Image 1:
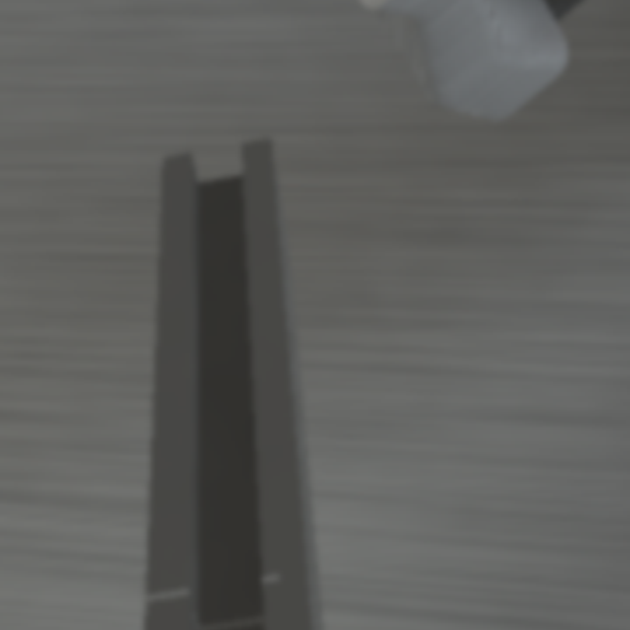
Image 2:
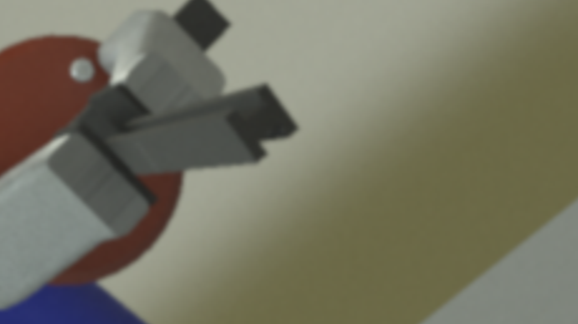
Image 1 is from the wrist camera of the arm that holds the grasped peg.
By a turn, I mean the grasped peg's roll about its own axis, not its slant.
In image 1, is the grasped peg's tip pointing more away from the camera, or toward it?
away

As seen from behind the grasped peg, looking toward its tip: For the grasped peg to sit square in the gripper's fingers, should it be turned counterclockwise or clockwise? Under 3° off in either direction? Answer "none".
clockwise

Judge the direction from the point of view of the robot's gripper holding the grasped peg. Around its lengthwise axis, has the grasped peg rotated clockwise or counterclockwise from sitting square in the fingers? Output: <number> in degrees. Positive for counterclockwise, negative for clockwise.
7

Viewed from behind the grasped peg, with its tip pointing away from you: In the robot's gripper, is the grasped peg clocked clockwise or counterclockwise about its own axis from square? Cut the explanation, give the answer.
counterclockwise

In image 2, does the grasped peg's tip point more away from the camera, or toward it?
toward

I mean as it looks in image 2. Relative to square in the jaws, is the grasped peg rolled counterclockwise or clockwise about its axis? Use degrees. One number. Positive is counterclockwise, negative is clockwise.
-7
